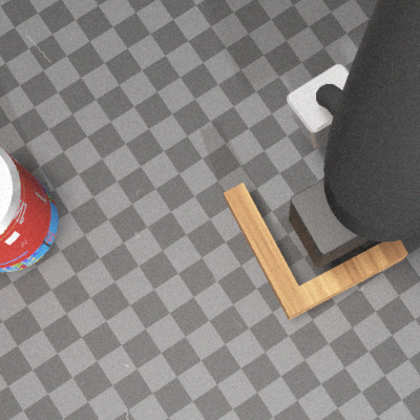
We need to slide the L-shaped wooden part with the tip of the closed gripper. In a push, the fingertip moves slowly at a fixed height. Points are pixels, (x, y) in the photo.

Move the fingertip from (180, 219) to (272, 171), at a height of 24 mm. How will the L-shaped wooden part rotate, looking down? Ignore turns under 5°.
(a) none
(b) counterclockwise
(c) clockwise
c
